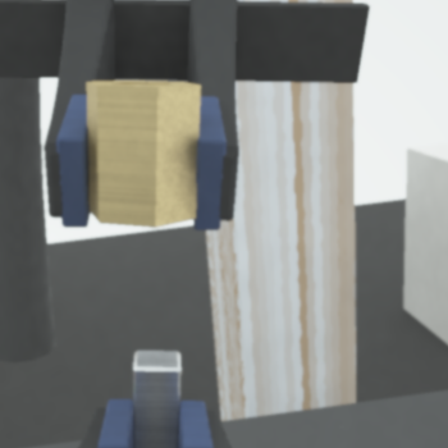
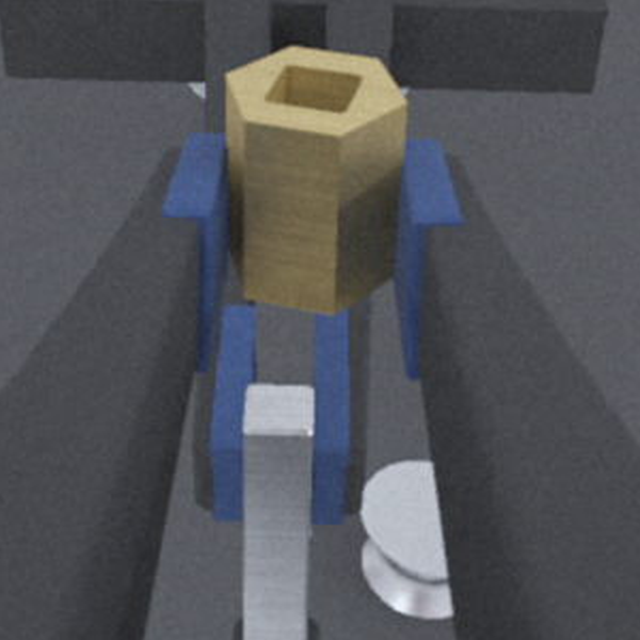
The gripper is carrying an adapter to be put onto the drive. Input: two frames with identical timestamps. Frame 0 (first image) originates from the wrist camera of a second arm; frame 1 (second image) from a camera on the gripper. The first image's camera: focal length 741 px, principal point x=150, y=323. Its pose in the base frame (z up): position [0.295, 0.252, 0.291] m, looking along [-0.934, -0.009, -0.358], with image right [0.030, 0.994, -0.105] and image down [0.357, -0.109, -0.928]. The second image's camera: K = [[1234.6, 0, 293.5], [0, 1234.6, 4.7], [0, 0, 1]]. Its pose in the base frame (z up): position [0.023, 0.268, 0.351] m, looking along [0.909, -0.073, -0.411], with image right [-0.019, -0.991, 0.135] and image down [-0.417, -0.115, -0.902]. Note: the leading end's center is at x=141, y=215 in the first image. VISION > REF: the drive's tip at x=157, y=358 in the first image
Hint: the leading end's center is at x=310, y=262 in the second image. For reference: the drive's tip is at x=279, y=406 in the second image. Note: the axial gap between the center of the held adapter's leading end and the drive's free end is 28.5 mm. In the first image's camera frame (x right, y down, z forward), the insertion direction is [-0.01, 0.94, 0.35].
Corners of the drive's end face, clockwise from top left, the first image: x=137, y=350, x=177, y=351, x=177, y=367, x=136, y=366
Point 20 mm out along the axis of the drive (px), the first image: x=159, y=264
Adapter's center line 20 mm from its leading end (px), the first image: x=142, y=110
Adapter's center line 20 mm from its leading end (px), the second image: x=313, y=124
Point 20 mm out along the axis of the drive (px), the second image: x=280, y=290
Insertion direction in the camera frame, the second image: [-0.02, 0.91, 0.42]
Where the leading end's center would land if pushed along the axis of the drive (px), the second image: x=305, y=434
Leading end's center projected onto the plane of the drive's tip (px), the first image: x=139, y=348

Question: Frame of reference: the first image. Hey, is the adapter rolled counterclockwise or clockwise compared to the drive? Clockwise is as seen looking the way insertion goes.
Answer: Clockwise

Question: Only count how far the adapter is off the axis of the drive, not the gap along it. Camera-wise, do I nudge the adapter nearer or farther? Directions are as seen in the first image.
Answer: nearer

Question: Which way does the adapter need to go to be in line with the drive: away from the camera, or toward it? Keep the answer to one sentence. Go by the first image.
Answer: It needs to go toward the camera.
